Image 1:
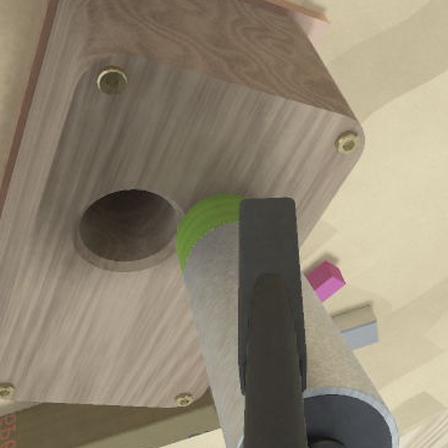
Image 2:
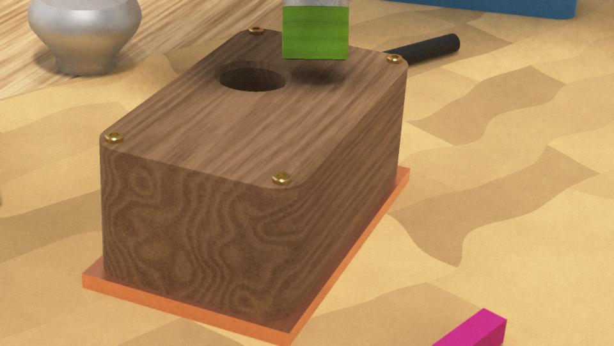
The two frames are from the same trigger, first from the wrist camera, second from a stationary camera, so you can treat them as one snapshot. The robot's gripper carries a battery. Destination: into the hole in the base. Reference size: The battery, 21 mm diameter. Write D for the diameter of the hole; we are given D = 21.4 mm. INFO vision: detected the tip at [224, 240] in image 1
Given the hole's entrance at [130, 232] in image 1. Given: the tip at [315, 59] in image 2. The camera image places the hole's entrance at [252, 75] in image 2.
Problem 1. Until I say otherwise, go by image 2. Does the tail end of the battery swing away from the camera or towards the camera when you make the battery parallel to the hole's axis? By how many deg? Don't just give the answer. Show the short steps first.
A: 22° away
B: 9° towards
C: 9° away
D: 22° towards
If it were straight, the battery would be seen about 68° from end-on
It's seen about 90° from end-on
Its tail end leans 90 - 68 = 22° away from the camera, so its tip points towards the camera
Answer: D

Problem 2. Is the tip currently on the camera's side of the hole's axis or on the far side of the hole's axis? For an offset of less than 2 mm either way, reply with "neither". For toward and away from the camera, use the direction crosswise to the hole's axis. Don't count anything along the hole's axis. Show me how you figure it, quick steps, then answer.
Image 2: tip at [315, 59], hole at [252, 75]
Image 1: tip at [224, 240], hole at [130, 232]
Let g be the gap along the axis, d the offset away from image 2's camera, and s the offset to the right in image 2
s ≈ 19.4 mm
In image 2 it looks 5.9 mm out along the axis: 0.92 g + 0.39 d - 0.01 s = 5.9
In image 1 it looks 4.7 mm out along the axis: 0.69 g - 0.72 d + 0.03 s = 4.7
Solving: g = 6.4 mm, d = 0.4 mm
Answer: neither
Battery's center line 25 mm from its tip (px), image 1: [246, 292]
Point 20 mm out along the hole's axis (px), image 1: [141, 302]
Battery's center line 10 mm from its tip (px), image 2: [315, 27]
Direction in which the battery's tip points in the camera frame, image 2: [-0.01, 0.99, 0.11]
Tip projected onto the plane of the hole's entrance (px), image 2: [313, 78]
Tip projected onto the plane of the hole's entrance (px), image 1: [218, 220]
